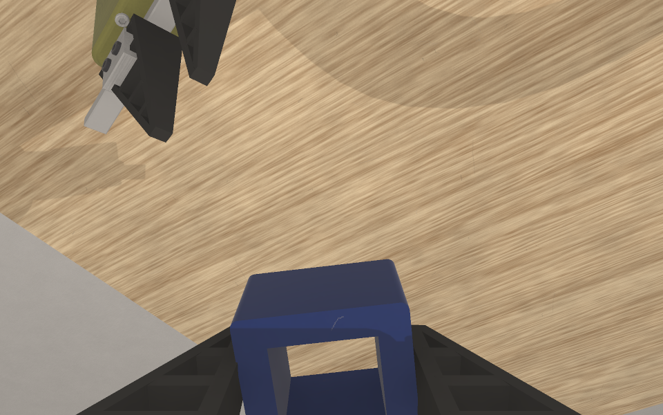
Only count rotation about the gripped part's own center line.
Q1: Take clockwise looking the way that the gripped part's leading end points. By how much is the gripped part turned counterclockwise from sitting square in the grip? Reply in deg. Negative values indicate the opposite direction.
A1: 7
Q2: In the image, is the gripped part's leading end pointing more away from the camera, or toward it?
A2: away
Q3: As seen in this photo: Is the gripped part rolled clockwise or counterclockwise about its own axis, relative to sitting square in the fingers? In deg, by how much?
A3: counterclockwise, 7 deg
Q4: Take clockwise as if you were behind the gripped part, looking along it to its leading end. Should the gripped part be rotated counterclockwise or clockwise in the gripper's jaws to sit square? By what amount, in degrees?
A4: clockwise, 7 deg
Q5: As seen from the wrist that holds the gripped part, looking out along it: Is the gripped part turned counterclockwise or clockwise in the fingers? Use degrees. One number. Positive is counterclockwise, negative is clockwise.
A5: 7
